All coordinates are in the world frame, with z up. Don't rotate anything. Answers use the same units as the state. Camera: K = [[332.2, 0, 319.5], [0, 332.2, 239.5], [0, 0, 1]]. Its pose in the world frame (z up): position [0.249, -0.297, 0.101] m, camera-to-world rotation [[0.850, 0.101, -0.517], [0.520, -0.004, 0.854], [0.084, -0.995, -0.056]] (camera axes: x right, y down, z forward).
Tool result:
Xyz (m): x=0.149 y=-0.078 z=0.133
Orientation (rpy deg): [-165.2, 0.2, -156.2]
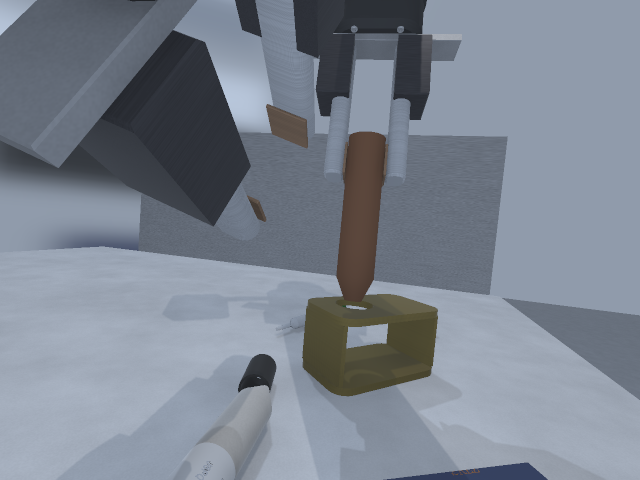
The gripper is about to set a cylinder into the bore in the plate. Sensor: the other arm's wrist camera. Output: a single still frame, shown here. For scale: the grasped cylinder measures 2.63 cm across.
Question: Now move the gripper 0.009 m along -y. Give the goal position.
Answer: x=0.149 y=-0.087 z=0.133
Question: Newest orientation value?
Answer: [-165.2, 0.2, -156.2]
